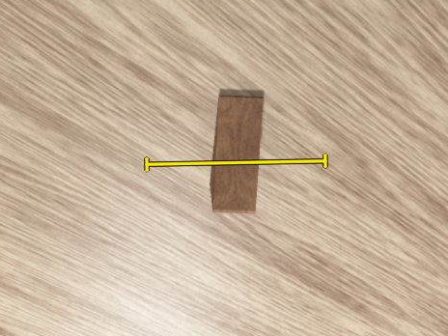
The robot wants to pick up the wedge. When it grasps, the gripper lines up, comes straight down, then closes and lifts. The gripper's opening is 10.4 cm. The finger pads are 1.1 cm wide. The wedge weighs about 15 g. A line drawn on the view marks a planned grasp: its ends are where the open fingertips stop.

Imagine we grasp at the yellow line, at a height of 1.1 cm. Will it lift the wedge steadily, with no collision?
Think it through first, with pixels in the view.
Open fingertips: (146, 164) and (325, 161)
Way in: clear.
The fingers overlap it by 1.2 cm from their tips.
Width at the pads: 2.4 cm
Once gripped, the pads press on it head-on.
Weight: about 15 g
Center of mass: (234, 163), 0.1 cm horizontally from the middle of where it's gripped
The pads can hold that.
Answer: Yes.
